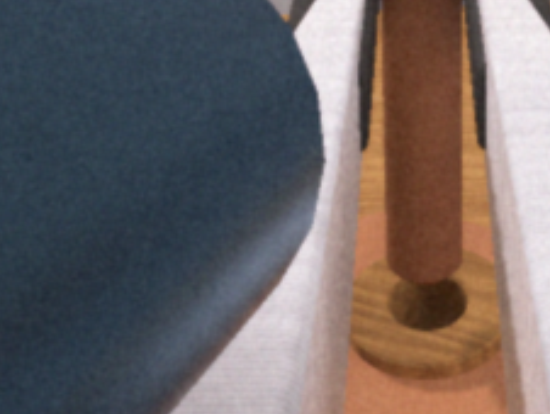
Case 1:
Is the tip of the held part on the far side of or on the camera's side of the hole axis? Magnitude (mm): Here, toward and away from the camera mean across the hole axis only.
camera's side, 1.9 mm

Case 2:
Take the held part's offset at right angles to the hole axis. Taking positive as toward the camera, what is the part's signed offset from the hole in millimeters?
+1.9 mm

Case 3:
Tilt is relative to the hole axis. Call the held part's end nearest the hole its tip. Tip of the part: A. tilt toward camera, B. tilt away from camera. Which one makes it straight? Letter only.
B

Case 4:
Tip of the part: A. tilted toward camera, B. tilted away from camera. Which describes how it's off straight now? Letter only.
A

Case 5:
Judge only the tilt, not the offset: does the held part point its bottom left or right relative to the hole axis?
left

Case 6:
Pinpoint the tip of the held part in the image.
x=424, y=268

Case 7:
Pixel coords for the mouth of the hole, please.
x=428, y=299

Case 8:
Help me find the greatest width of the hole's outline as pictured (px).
78 px

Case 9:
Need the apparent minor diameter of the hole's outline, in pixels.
55 px

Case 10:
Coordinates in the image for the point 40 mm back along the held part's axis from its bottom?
x=421, y=4

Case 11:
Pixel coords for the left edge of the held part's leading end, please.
x=398, y=269

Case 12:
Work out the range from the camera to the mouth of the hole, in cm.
17.2 cm

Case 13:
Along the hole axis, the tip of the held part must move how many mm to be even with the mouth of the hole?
6.9 mm

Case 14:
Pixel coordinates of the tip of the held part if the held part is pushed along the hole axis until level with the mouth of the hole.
x=427, y=309
